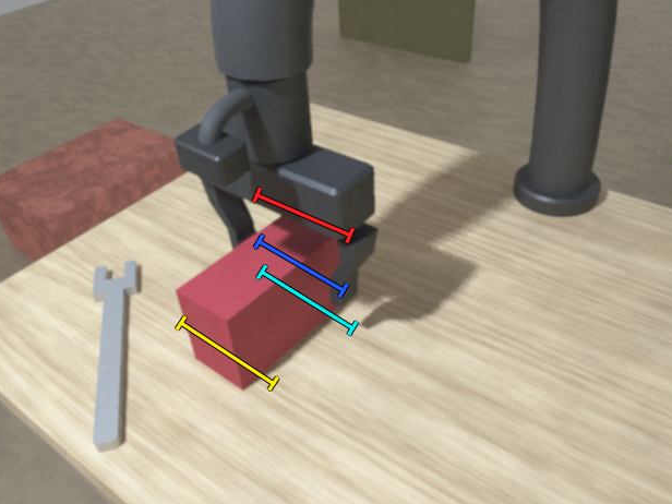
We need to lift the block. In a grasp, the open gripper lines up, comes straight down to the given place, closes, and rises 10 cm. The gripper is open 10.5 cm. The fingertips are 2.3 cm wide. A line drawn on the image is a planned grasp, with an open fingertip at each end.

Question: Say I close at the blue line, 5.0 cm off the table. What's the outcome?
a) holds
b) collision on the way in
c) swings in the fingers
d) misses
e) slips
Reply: a
